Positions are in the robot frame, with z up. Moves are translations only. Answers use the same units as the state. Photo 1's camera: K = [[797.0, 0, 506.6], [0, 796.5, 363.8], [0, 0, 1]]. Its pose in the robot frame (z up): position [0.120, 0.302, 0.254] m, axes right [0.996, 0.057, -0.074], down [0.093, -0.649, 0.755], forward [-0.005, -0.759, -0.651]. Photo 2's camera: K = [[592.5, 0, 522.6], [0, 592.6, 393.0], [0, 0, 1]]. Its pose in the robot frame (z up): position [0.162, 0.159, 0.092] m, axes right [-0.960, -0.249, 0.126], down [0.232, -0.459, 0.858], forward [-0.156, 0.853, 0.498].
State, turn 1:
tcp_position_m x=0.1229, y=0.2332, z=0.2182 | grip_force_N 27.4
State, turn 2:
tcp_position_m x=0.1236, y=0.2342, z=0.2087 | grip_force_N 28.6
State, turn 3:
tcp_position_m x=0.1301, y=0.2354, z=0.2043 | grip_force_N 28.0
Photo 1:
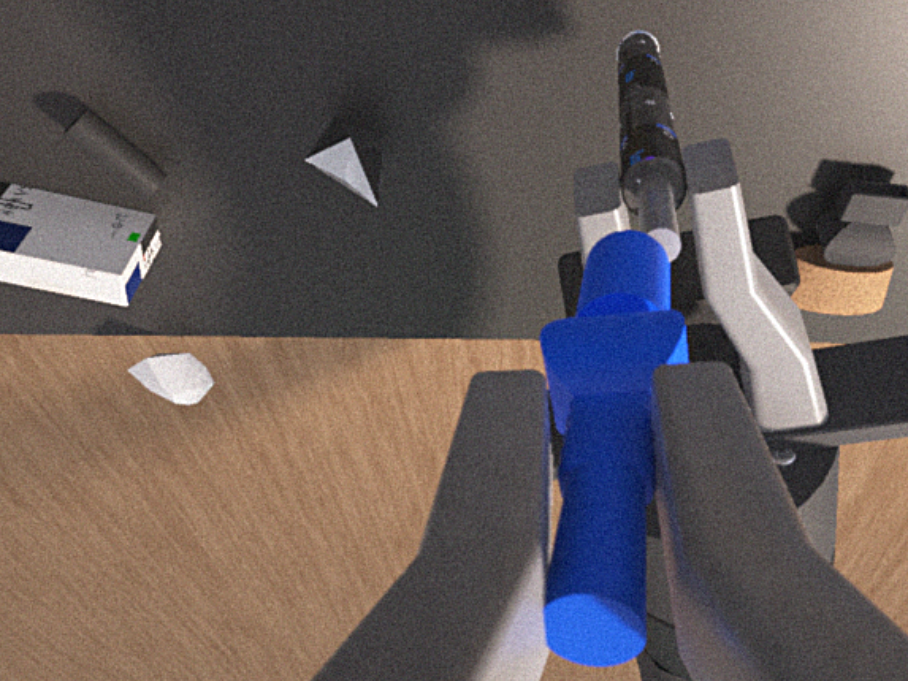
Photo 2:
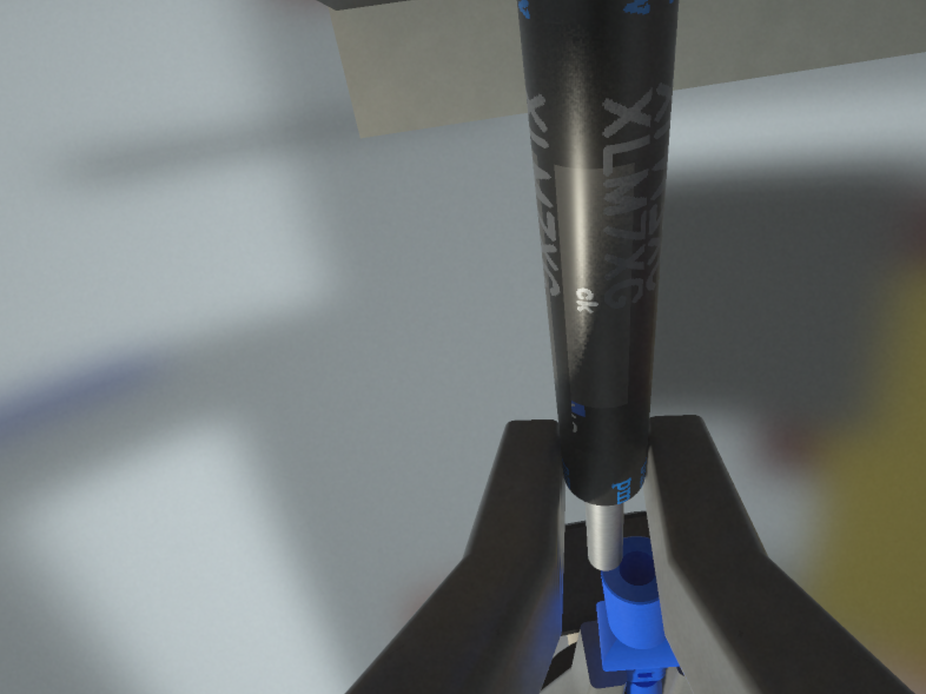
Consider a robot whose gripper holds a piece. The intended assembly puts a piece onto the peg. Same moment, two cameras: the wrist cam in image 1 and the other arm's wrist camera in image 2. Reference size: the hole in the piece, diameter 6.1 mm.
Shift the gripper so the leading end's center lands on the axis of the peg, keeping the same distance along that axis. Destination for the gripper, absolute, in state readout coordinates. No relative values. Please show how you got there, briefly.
Now at x=0.1301, y=0.2354, z=0.2043
Move by x=0.0043, y=0.0032, z=-0.0006
x: 0.1301 + 0.0043 = 0.1344
y: 0.2354 + 0.0032 = 0.2386
z: 0.2043 - 0.0006 = 0.2037
=> x=0.1344, y=0.2386, z=0.2037

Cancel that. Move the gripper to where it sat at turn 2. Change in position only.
x=-0.0065, y=-0.0012, z=0.0044
